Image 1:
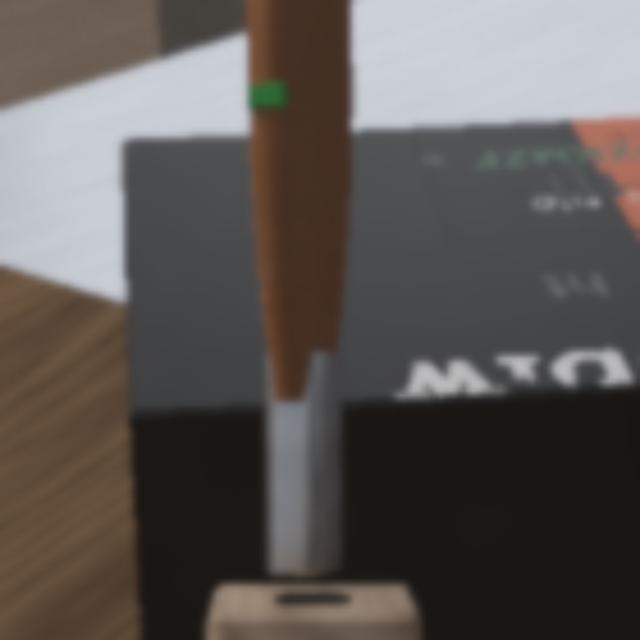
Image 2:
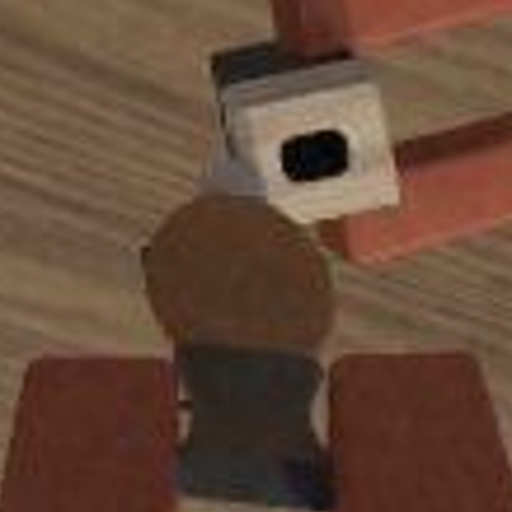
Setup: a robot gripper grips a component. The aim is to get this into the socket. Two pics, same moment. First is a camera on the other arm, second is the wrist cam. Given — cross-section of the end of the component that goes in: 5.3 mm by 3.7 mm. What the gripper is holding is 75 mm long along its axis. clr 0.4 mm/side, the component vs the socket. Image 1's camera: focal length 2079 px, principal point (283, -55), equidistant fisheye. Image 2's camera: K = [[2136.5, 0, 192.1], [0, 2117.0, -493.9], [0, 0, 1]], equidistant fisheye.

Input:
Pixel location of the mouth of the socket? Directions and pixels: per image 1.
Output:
(313, 598)
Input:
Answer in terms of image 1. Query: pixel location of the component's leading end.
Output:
(304, 571)
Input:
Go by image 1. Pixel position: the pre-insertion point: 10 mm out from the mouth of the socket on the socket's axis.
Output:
(313, 430)
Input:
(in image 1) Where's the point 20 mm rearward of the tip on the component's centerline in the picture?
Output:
(302, 252)
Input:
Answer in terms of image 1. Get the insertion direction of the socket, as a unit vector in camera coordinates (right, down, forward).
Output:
[0.00, 0.98, -0.18]
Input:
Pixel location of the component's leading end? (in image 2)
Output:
(231, 180)
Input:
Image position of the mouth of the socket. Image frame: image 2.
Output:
(315, 156)
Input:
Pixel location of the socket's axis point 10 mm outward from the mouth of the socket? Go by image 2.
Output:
(326, 179)
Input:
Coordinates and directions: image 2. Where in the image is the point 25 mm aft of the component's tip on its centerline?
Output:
(237, 251)
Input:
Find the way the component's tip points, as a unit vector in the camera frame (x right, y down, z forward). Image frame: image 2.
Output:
[0.00, 0.10, 1.00]
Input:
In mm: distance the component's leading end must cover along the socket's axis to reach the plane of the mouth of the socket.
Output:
1 mm
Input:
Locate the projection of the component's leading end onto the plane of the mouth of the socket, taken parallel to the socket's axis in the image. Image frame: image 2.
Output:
(231, 178)
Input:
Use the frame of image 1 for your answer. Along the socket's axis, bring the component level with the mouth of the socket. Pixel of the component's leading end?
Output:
(304, 583)
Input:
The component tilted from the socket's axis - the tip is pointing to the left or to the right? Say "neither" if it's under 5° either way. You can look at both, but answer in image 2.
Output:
neither
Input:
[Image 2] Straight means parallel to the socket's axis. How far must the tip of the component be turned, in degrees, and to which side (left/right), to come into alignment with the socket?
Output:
2 degrees, left
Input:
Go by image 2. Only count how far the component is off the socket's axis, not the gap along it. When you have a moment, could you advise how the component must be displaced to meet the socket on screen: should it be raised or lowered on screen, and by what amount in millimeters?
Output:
Raised, 2 mm
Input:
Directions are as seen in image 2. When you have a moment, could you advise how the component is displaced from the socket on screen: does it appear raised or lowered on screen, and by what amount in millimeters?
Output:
Lowered, 2 mm
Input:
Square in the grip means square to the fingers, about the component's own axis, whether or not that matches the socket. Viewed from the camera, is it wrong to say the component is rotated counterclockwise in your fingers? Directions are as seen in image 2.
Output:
Yes
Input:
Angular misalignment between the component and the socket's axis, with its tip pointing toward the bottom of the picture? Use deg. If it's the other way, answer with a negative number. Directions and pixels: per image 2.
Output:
-1
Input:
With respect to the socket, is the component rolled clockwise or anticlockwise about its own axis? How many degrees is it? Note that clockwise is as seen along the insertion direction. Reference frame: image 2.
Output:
19° clockwise
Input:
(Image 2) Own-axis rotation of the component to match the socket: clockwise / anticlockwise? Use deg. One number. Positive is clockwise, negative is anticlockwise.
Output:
-19
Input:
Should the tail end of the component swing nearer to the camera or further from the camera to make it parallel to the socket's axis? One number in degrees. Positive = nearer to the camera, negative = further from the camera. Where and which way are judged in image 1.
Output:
2
